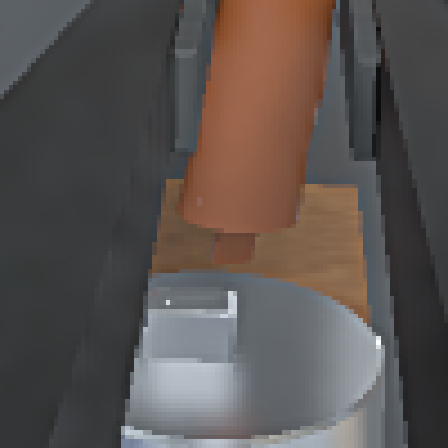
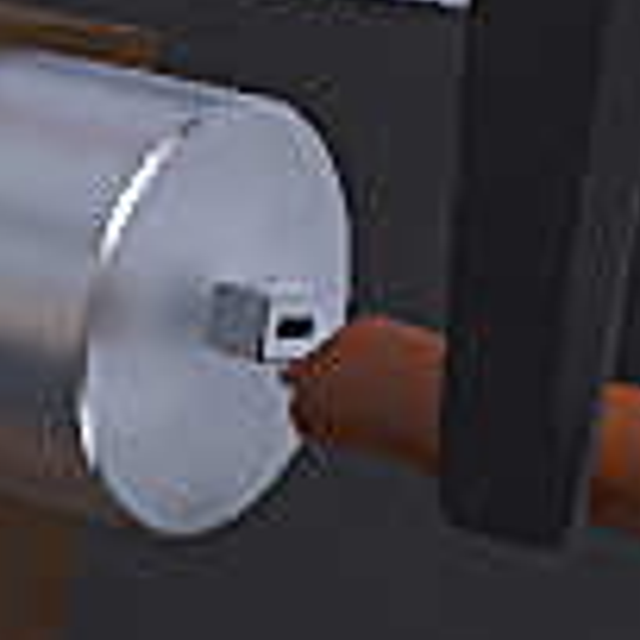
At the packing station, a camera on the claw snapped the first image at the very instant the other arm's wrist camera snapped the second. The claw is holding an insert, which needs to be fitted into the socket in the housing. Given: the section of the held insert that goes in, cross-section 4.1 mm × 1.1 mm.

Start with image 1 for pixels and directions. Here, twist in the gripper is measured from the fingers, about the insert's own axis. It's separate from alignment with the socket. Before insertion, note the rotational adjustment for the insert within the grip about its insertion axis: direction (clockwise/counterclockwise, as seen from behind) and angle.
Clockwise, 25°
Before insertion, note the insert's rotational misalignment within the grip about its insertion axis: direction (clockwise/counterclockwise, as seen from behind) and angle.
Counterclockwise, 25°
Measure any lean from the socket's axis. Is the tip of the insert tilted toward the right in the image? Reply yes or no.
no
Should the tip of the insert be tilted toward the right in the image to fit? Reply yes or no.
yes
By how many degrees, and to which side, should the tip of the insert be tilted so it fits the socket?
8° to the right
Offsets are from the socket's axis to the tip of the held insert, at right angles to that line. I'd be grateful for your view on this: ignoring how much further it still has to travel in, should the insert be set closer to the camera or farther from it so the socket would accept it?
closer
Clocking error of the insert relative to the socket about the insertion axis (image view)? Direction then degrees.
CCW 25 deg
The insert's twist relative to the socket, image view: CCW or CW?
CCW
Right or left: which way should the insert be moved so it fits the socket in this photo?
left
